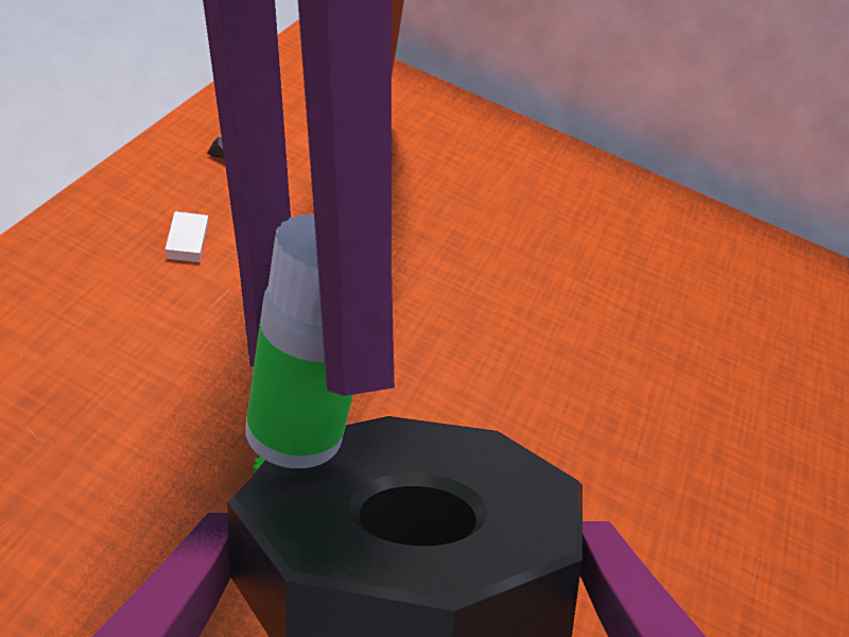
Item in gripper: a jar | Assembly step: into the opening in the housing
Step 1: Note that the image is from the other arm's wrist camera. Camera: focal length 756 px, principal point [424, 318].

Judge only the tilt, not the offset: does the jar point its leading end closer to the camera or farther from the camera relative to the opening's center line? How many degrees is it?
19° farther
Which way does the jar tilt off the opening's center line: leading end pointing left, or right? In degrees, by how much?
9° left
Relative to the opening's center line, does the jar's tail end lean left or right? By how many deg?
9° right
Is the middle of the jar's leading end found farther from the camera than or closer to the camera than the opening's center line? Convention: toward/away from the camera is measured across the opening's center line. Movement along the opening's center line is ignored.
Farther
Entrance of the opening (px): [418, 506]
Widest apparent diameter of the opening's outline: 117 px
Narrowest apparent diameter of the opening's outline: 61 px
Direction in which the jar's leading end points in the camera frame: [-0.23, 0.79, 0.57]
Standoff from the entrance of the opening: 4 mm
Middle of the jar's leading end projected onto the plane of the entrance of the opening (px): [293, 454]
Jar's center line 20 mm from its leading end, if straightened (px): [293, 352]
